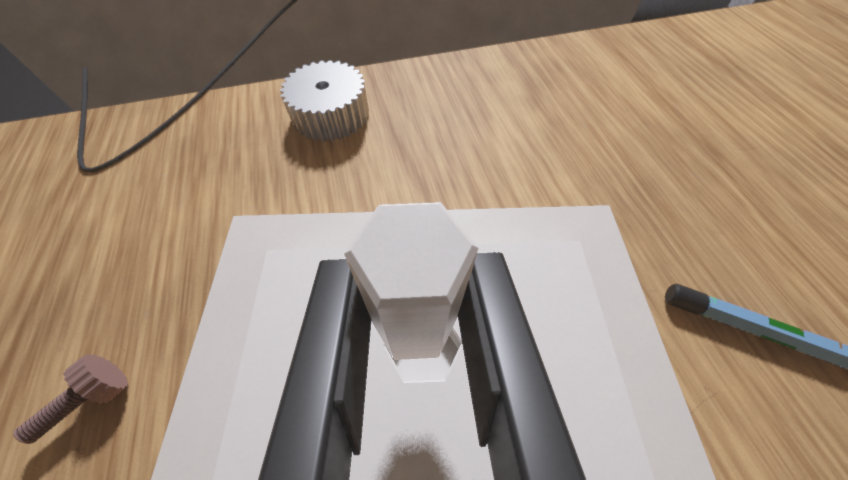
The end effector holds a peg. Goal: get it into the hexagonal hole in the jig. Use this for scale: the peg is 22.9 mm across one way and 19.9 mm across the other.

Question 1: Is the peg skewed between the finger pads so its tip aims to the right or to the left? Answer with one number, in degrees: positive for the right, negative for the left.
0
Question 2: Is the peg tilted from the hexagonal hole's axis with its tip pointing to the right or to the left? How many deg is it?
1 deg left
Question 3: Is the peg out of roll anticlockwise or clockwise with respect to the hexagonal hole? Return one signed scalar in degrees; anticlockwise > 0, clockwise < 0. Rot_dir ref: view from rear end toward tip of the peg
+1
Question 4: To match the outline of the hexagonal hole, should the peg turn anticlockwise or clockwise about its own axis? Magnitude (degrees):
1 deg clockwise
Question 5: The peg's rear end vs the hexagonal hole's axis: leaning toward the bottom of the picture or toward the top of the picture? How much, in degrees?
0 deg
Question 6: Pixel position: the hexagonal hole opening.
(423, 344)
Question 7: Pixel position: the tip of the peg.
(414, 322)
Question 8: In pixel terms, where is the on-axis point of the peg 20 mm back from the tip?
(413, 295)
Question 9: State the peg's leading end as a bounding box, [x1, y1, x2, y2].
[380, 291, 449, 355]
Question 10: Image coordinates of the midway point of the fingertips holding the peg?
(413, 282)
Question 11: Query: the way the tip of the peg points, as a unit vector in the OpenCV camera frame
[-0.01, 0.51, 0.86]
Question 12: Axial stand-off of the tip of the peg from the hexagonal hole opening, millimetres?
Hard to tell from nearly end-on: probably 20 to 33 mm. A look from the side would help.
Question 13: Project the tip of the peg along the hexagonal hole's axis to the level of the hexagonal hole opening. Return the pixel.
(417, 346)
